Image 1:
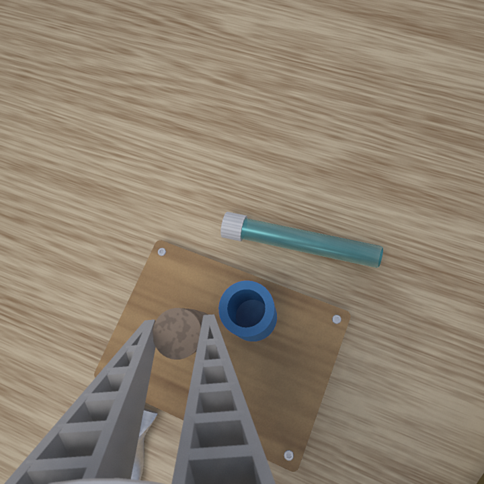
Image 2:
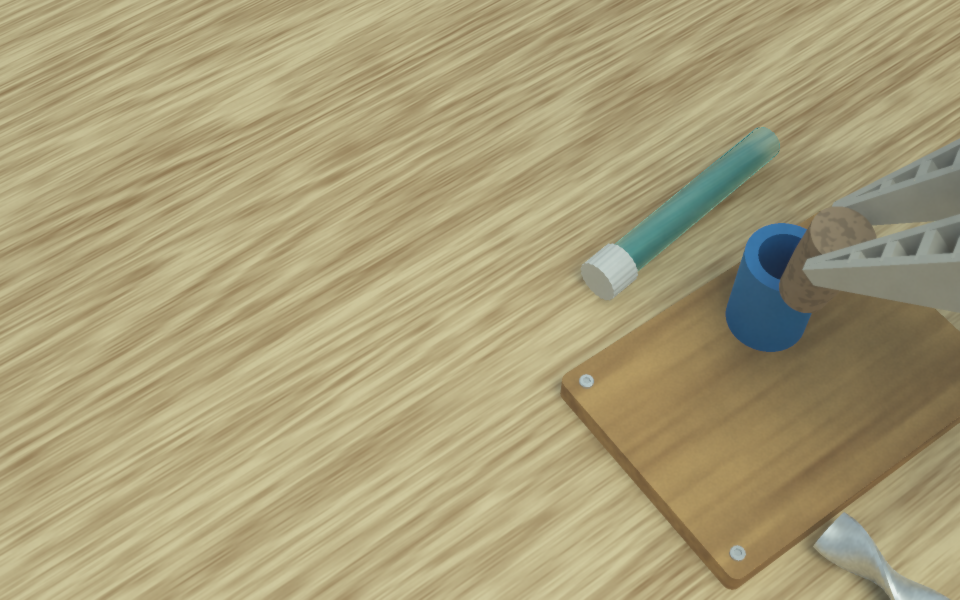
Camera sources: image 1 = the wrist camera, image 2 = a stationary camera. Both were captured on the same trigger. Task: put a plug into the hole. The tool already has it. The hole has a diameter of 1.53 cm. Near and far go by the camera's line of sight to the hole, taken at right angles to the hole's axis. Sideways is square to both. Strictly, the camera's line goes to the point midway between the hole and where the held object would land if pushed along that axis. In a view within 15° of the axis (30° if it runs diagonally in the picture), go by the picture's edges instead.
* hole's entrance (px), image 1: [246, 308]
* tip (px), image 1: [198, 328]
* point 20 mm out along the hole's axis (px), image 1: [240, 300]
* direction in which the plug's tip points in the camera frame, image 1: [0.15, 0.14, 0.98]
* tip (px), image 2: [803, 290]
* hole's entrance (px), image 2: [787, 257]
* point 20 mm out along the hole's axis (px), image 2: [804, 211]
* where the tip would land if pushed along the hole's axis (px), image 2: [792, 317]
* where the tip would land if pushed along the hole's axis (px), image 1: [205, 331]

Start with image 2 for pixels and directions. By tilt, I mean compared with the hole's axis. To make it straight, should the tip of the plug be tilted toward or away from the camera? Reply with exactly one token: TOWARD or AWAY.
TOWARD

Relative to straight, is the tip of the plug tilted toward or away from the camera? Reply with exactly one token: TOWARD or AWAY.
AWAY

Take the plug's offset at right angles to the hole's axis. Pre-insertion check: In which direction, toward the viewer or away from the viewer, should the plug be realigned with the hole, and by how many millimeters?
Away from the viewer, 17.5 mm

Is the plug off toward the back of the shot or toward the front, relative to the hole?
Toward the front

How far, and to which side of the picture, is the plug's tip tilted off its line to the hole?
8.1° to the left

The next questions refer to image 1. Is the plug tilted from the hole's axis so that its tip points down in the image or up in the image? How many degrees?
up, 8.4°

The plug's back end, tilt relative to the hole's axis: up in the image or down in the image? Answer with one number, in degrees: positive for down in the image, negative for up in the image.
8.4

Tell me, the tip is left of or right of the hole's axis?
left

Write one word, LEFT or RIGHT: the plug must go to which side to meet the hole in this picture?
RIGHT
